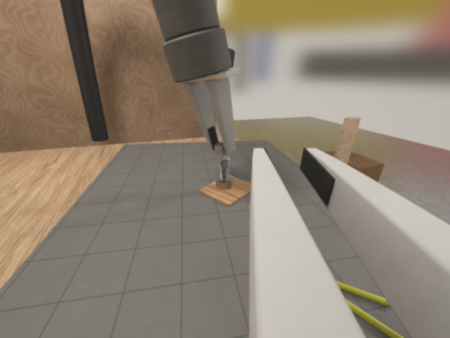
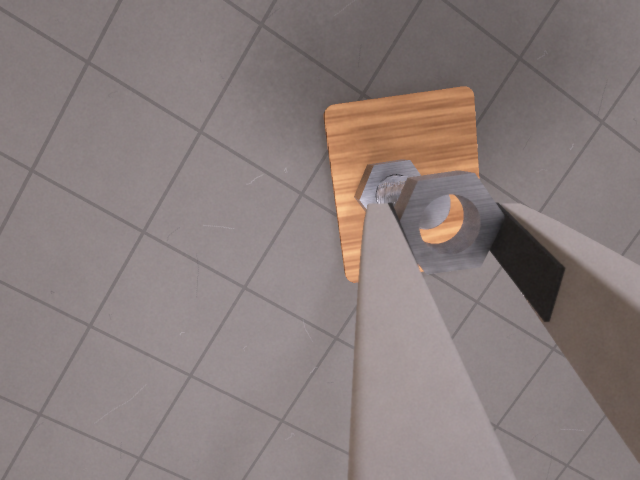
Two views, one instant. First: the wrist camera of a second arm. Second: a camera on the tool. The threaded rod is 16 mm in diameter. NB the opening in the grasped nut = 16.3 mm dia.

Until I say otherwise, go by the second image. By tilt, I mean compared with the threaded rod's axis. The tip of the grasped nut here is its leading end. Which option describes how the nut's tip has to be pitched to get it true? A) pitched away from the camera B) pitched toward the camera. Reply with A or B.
B

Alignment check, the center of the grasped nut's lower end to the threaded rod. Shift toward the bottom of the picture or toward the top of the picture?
up

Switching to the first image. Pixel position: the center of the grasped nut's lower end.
(223, 152)

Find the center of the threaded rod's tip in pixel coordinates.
(224, 157)

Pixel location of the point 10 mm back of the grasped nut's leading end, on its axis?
(223, 146)

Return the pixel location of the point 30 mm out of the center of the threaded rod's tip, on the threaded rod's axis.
(225, 139)

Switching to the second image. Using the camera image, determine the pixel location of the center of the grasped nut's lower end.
(436, 216)

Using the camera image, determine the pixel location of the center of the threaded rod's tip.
(427, 205)

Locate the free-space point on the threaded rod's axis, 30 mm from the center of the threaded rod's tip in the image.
(469, 220)

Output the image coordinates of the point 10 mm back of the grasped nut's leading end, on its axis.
(446, 222)

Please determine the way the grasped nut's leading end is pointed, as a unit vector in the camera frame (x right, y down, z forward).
[0.00, -0.21, 0.98]

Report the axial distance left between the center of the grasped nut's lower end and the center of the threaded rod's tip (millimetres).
8.7 mm

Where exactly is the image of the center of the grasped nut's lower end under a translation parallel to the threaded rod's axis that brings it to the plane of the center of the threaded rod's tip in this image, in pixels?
(426, 212)

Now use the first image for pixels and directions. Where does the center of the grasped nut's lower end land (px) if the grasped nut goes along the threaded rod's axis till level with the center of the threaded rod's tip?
(223, 157)
